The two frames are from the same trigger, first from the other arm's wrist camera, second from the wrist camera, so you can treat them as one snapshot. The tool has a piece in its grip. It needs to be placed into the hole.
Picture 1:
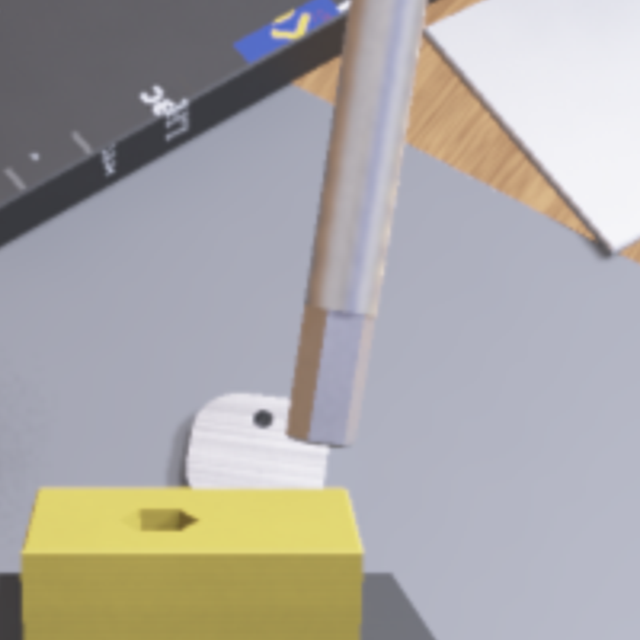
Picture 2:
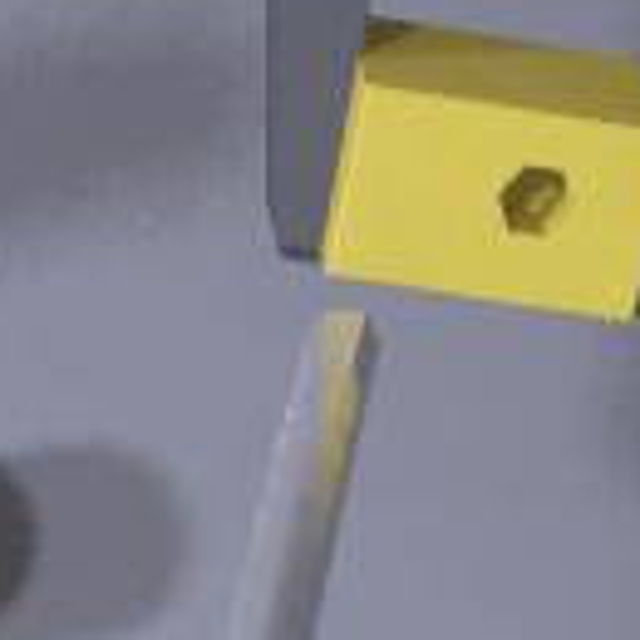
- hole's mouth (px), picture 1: [159, 520]
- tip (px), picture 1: [319, 442]
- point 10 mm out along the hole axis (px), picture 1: [158, 380]
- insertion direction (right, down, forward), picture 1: [0.00, 0.92, 0.39]
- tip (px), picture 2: [344, 338]
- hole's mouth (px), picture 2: [535, 201]
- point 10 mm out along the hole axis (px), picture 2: [551, 243]
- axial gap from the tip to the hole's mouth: 2.3 mm
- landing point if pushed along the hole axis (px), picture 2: [342, 328]
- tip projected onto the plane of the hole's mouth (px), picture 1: [318, 472]
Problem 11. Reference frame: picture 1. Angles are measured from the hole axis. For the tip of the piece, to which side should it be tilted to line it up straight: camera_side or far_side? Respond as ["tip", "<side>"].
["tip", "far_side"]
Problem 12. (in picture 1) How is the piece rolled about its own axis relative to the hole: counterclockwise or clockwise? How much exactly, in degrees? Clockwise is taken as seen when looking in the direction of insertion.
6 degrees counterclockwise
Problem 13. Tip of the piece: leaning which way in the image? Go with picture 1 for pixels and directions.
Left
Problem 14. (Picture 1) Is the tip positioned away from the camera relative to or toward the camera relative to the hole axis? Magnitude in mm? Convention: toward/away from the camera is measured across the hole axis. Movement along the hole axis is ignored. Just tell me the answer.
11.7 mm away
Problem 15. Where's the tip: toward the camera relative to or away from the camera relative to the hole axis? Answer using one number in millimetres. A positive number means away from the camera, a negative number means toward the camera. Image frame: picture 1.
11.7
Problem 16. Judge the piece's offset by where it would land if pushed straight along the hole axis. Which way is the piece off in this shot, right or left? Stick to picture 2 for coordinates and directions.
It's off to the left.
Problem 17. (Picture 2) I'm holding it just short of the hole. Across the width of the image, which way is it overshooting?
To the left.
